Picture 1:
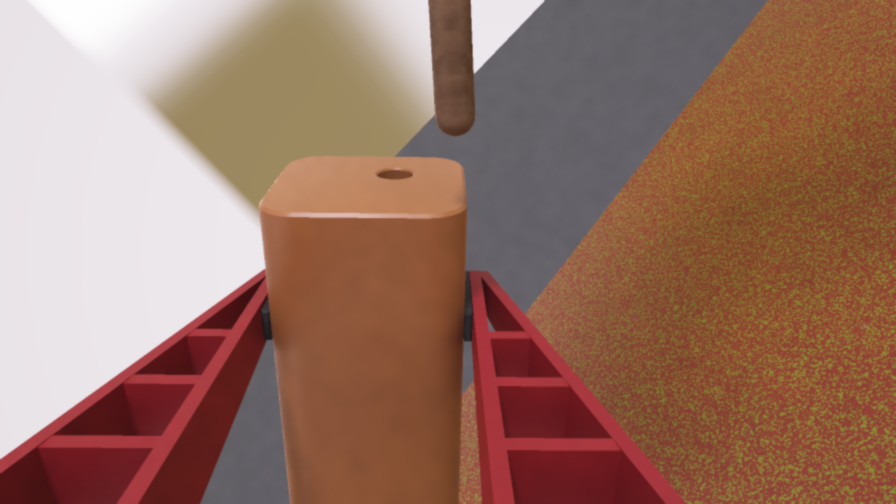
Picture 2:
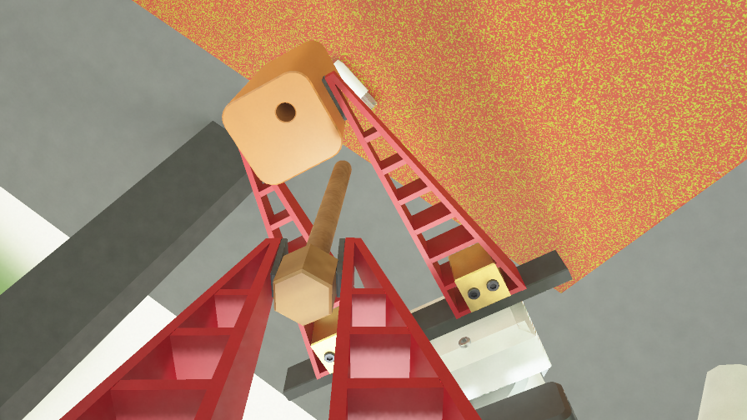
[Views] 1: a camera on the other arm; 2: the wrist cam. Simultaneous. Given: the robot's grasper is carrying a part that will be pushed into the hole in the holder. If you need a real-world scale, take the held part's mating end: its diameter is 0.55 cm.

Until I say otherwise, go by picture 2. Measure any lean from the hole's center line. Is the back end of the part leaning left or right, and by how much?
Left, 4°
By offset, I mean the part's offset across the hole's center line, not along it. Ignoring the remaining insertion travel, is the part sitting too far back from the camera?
Yes.
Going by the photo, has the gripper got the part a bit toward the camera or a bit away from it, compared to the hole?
A bit away from the camera, 8 mm.
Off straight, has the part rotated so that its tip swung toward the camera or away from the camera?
Toward the camera
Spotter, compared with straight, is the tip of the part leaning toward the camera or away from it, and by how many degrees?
Toward the camera, 2°
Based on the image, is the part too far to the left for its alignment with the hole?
No
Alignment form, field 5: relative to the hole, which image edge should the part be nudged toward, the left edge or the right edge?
Left edge
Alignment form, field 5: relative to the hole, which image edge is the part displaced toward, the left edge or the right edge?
Right edge
